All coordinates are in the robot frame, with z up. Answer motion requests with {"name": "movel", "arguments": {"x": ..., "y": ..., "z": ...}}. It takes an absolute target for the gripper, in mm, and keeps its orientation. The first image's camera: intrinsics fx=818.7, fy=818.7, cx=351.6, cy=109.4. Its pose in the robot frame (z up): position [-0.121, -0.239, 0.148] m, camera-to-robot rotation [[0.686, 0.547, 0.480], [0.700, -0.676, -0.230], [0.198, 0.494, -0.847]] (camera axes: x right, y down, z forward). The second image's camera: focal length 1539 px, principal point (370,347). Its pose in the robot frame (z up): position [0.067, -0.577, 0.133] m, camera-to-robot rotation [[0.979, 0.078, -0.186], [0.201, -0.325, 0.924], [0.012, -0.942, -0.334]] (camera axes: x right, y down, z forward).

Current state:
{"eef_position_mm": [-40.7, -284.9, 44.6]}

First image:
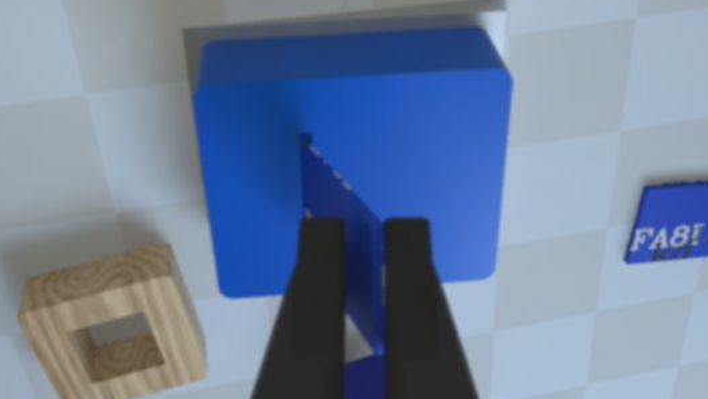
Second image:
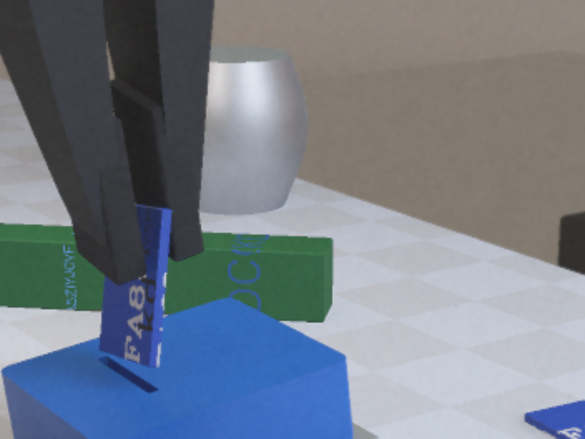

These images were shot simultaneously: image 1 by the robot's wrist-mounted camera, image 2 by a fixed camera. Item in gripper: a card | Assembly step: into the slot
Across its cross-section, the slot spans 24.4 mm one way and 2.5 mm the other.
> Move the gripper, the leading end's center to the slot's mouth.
{"name": "movel", "arguments": {"x": -41.5, "y": -283.8, "z": 40.7}}
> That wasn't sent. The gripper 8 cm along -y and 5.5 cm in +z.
{"name": "movel", "arguments": {"x": -40.7, "y": -364.9, "z": 99.6}}
